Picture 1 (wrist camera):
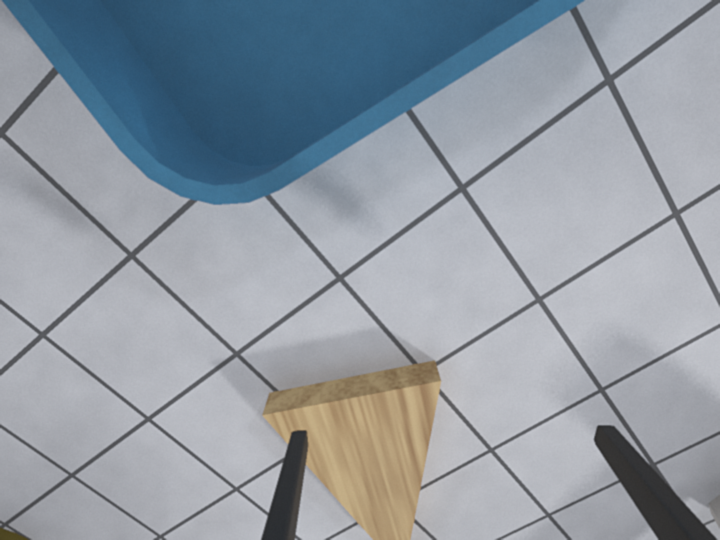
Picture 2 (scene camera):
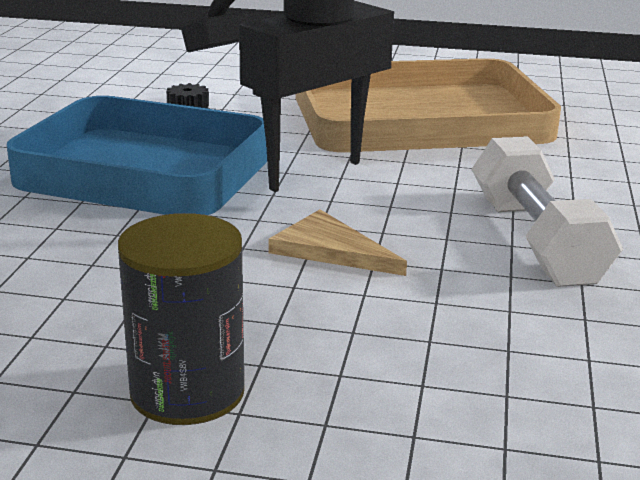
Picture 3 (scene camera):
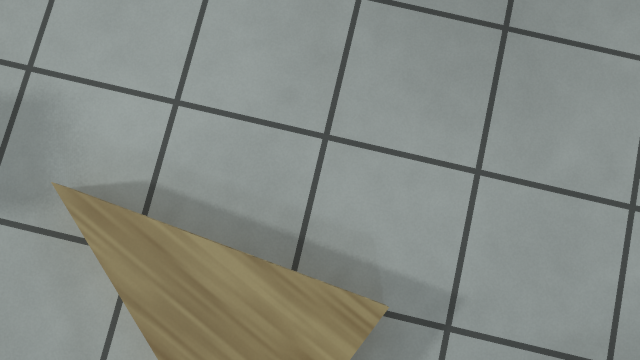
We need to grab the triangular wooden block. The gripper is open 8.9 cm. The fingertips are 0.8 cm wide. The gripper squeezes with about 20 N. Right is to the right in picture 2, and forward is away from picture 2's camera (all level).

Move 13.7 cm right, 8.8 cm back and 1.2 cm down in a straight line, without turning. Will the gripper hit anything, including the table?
No
